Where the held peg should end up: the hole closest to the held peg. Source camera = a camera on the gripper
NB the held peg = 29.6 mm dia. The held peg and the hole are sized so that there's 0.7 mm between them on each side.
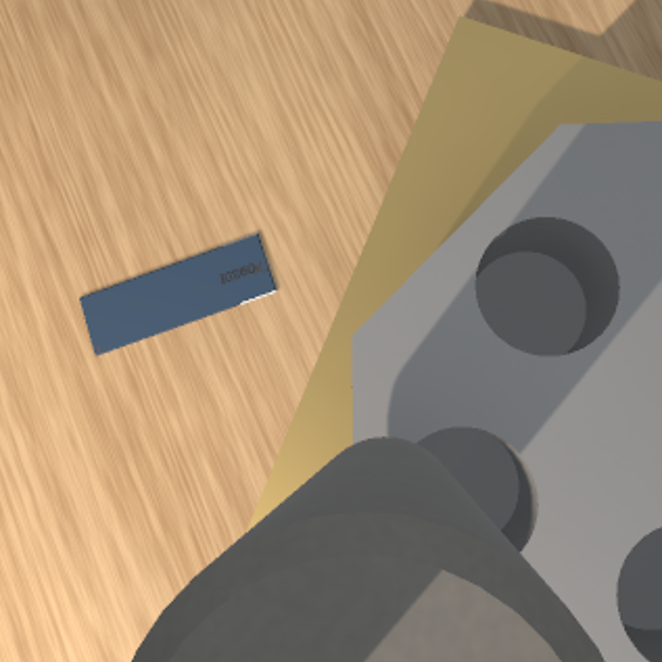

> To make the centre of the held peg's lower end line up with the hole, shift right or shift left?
right
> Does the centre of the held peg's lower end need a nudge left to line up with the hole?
no
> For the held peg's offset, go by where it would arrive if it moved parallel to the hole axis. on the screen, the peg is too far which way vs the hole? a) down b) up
a
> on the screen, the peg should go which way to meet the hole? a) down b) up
b
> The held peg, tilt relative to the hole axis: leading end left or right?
left
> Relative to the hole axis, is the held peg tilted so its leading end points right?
no
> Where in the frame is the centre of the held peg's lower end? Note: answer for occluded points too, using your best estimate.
[385, 510]
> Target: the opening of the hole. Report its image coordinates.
[463, 500]
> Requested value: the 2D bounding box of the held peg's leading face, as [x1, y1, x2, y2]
[323, 446, 449, 576]
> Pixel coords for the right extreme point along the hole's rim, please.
[538, 501]
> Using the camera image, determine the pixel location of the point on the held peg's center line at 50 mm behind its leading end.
[383, 554]
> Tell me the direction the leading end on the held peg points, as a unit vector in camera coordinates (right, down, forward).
[0.07, 0.16, 0.99]
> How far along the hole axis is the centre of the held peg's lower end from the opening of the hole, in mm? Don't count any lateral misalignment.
Can't tell exactly from nearly end-on: probably 1 to 20 mm. A look from the side would settle it.
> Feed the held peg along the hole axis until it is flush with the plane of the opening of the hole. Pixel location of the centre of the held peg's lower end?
[388, 505]
